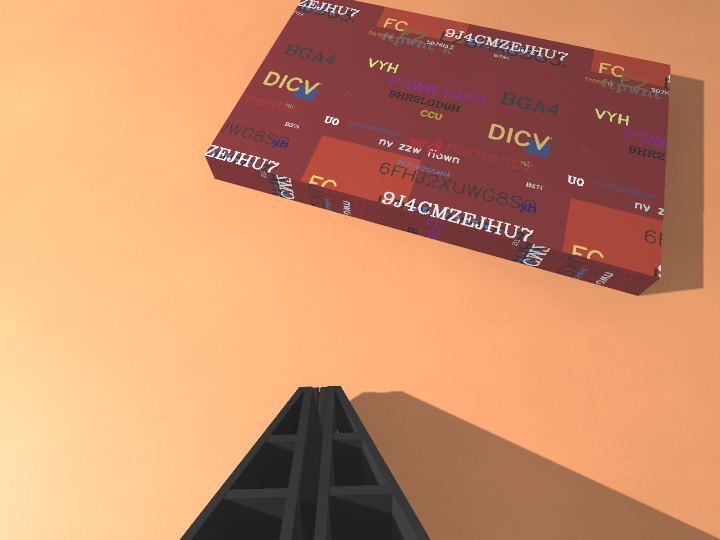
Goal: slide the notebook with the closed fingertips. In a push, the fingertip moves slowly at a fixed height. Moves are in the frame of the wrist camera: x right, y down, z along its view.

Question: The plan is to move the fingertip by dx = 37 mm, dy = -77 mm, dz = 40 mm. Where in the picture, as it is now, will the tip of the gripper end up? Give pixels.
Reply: (437, 148)

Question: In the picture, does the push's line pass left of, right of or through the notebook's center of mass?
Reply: Through it

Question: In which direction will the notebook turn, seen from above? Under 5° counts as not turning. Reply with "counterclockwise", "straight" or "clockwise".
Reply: straight

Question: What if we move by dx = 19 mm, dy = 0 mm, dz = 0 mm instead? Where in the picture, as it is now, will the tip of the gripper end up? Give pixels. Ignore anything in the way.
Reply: (395, 406)

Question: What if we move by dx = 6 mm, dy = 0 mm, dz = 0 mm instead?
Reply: (344, 406)

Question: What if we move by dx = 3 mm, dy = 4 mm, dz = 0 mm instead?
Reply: (334, 420)
